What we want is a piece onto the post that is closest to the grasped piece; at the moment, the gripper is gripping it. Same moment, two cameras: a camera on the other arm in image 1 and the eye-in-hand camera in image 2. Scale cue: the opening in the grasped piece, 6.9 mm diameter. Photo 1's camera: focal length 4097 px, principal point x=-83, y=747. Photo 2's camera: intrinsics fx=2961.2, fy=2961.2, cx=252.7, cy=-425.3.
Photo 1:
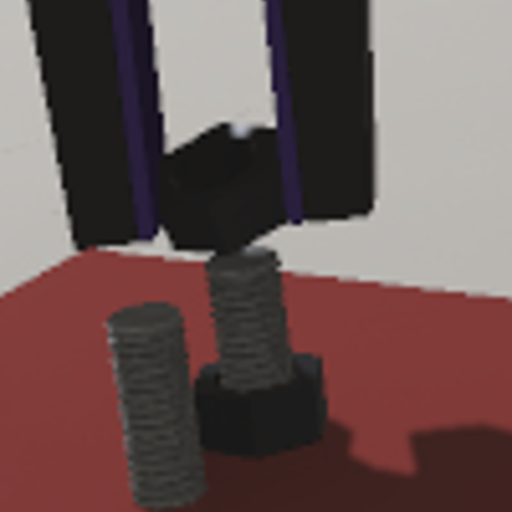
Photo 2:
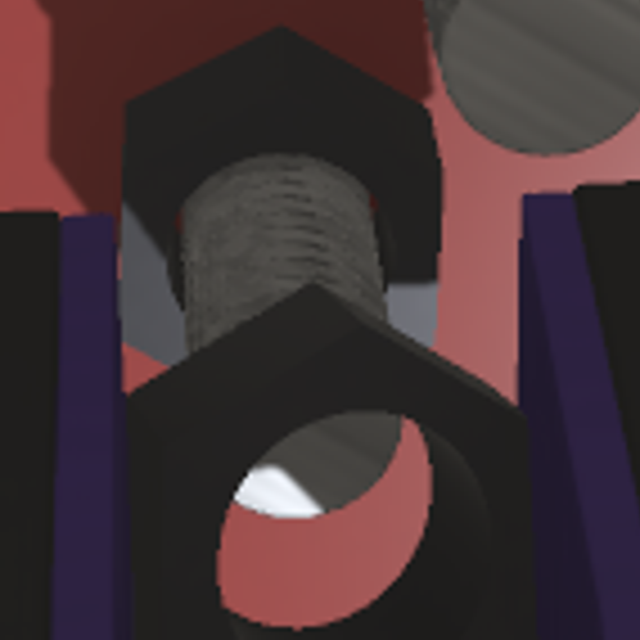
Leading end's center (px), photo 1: x=235, y=216
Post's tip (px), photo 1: x=241, y=258
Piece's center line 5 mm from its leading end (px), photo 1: x=213, y=164
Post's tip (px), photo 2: x=295, y=426
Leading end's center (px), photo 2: x=303, y=493
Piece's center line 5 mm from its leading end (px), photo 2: x=355, y=553
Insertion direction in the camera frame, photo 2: [-0.03, -0.25, 0.97]
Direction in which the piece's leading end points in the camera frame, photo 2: [-0.23, 0.01, 0.97]
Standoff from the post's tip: 3.4 mm
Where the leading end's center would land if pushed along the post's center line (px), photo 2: x=297, y=423
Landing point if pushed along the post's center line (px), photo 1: x=241, y=258
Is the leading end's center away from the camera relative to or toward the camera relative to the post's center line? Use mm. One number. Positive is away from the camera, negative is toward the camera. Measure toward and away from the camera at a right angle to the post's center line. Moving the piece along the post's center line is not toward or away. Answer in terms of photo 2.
-0.1
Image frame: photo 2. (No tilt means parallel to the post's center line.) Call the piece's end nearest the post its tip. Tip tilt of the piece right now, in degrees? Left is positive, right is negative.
+13°
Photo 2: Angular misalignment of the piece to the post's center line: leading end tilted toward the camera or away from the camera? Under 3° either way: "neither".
Away
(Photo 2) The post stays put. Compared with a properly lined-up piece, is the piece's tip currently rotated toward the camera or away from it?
The tip is rotated 14° away from the camera.
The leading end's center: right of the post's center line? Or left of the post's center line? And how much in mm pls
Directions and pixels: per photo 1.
0.0 mm
